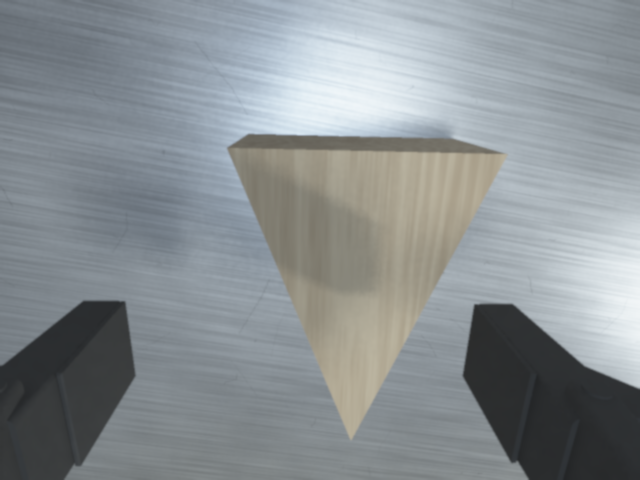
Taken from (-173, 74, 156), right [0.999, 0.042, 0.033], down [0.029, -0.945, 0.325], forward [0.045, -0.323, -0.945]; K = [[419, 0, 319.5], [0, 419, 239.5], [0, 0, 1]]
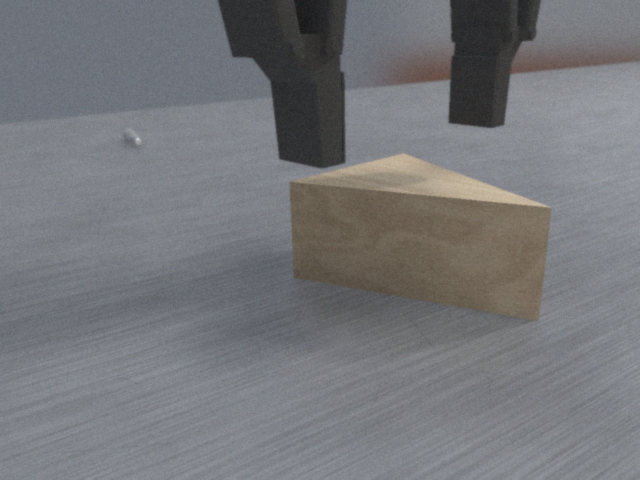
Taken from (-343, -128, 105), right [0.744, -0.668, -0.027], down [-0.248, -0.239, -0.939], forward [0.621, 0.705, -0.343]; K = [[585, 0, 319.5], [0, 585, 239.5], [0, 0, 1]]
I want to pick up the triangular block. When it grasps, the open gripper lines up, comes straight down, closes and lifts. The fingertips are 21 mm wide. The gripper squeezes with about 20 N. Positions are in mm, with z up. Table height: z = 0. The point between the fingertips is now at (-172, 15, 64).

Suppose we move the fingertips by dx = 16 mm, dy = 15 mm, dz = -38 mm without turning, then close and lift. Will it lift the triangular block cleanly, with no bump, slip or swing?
Yes
